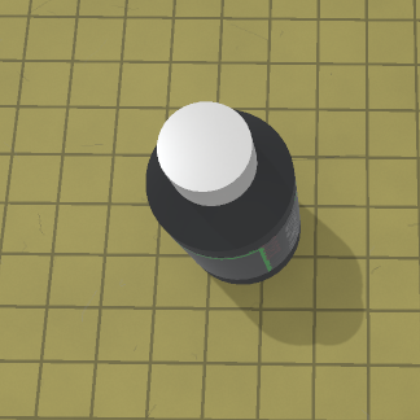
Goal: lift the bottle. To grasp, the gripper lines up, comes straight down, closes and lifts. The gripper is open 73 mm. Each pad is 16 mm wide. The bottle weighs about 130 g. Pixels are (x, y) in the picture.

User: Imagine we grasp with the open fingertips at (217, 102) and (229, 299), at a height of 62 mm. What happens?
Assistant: It's held firmly, and lifts cleanly.
